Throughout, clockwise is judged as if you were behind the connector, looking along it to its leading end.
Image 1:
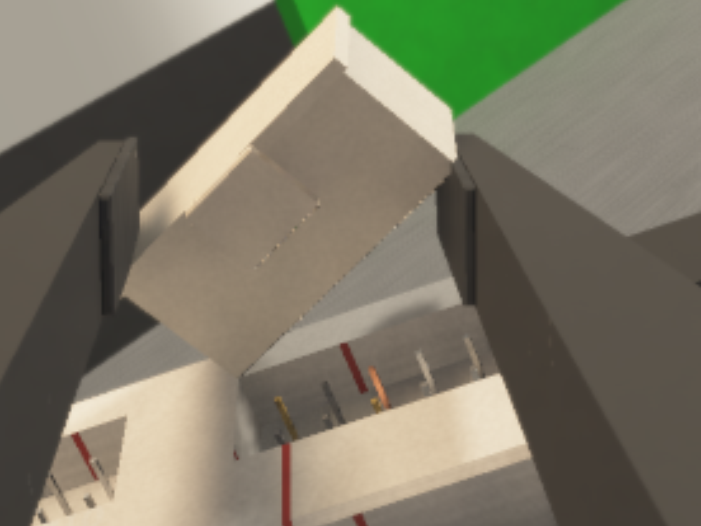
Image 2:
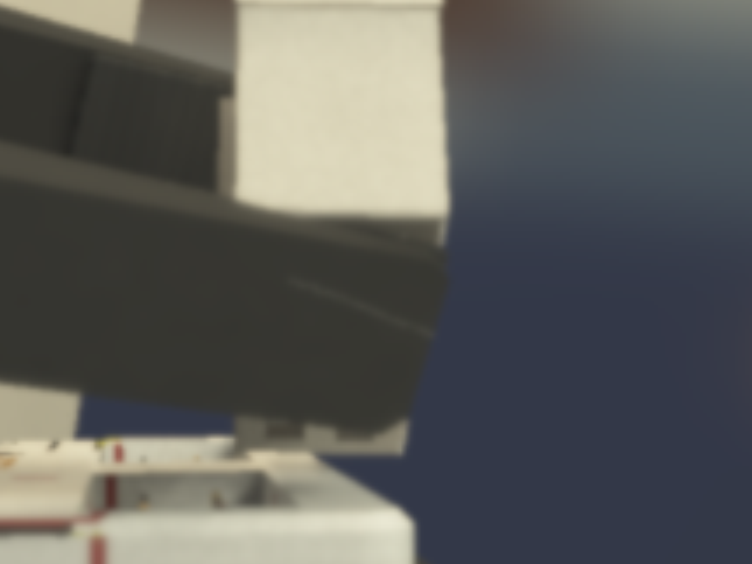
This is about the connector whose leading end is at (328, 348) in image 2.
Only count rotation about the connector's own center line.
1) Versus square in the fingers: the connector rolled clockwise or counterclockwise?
clockwise
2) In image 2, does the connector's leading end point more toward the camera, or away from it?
toward
